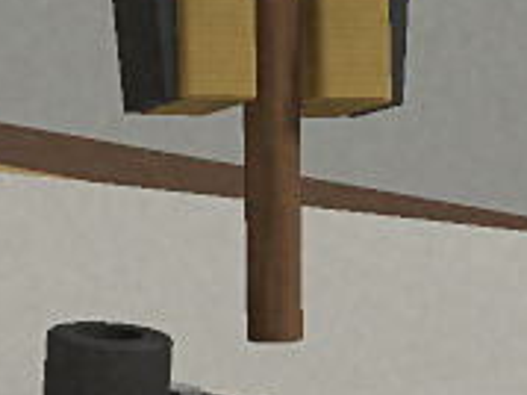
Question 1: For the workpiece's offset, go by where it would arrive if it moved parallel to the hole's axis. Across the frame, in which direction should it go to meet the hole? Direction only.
left

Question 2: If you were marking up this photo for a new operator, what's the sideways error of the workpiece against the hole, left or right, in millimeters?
Right, 19.5 mm

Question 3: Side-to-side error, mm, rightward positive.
19.5 mm

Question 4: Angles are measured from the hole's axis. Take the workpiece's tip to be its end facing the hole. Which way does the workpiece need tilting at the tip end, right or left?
Left

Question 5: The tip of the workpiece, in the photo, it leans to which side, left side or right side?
right

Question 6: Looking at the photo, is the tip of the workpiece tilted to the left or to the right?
To the right.
